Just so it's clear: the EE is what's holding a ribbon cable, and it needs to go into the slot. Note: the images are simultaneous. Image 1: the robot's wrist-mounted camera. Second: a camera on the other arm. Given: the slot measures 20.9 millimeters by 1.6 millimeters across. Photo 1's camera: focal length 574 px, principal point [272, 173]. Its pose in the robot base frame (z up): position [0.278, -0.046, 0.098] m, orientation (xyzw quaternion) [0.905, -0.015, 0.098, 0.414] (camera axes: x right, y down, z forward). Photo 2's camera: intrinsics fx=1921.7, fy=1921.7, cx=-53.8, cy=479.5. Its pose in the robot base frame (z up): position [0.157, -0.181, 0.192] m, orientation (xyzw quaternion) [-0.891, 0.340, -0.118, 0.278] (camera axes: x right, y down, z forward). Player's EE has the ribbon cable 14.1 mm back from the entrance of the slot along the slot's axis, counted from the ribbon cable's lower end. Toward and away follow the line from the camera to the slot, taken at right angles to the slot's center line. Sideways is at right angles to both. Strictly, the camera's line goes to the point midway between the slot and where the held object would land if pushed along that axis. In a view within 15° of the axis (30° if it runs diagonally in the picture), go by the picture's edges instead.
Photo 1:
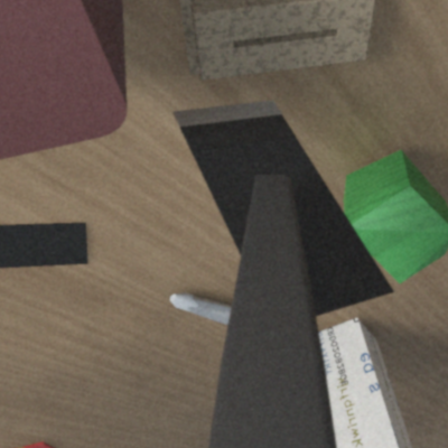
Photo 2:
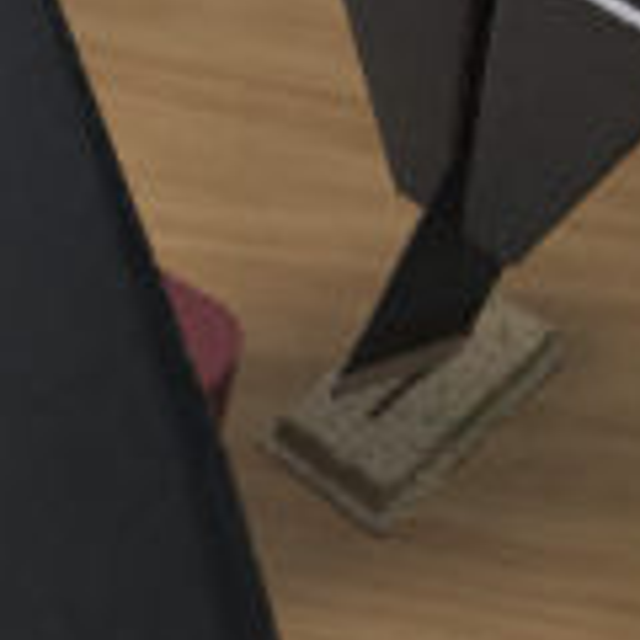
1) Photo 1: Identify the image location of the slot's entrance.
[286, 39]

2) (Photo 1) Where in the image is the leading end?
[225, 106]

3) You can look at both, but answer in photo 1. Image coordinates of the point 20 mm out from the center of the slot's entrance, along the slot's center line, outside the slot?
[309, 107]

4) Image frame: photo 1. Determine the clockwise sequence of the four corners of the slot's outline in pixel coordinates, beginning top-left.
[233, 42], [337, 29], [337, 36], [234, 48]

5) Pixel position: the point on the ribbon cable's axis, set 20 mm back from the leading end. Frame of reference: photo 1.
[269, 186]

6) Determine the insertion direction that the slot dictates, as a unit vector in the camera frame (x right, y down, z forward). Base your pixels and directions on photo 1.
[-0.19, -0.75, 0.64]

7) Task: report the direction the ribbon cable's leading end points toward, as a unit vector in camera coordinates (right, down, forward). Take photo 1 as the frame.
[-0.41, -0.72, 0.56]

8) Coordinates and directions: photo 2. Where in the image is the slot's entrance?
[421, 371]

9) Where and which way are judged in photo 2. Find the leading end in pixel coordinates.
[393, 377]

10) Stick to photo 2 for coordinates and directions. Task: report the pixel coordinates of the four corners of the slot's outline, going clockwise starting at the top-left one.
[365, 414], [466, 321], [476, 328], [375, 422]

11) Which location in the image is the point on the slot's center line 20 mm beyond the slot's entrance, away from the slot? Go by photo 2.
[460, 263]

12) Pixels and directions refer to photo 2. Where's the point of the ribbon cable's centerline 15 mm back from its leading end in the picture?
[445, 279]

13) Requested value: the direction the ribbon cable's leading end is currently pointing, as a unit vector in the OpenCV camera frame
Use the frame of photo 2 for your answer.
[-0.21, 0.67, 0.71]

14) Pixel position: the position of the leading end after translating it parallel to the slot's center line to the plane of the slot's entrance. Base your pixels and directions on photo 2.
[368, 449]

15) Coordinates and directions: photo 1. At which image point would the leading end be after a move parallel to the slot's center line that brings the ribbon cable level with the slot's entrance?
[215, 59]

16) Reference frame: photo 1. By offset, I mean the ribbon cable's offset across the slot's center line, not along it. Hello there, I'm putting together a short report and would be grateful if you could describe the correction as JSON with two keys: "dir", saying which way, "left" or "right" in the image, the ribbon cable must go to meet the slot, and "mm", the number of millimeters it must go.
{"dir": "right", "mm": 15}

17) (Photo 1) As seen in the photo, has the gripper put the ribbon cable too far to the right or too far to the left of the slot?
It has put it too far to the left.

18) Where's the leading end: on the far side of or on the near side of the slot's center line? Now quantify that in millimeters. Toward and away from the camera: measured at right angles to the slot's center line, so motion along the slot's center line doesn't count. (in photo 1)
0 mm

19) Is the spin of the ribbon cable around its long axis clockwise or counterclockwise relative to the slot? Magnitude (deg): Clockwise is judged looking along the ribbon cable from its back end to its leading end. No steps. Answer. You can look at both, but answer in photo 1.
14.0° clockwise

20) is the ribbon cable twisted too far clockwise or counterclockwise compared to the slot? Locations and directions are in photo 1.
clockwise

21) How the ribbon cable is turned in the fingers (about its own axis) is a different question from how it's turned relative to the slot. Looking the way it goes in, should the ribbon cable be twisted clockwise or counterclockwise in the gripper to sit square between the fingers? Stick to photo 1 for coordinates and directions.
It should be twisted counterclockwise in the gripper.

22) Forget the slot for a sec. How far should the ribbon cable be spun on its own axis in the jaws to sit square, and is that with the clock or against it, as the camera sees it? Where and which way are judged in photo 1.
13.8 degrees against the clock

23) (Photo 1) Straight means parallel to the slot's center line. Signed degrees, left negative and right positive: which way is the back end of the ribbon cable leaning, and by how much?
+12.6°

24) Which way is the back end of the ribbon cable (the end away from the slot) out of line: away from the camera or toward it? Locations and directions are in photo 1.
Away from the camera

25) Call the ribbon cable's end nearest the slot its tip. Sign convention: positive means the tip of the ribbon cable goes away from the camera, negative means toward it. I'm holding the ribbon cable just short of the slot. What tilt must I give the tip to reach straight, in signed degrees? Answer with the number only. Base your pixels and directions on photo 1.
4.6

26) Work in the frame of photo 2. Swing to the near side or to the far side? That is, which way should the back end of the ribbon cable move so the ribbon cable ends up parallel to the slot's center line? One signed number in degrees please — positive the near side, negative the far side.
11.5

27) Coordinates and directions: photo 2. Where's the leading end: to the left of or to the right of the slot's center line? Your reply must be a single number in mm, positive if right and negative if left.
-3

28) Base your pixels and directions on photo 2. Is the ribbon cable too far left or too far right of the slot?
left

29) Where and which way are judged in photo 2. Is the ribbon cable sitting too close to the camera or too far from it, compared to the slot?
Too close

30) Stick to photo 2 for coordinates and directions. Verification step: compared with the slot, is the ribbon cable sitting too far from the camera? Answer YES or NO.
NO
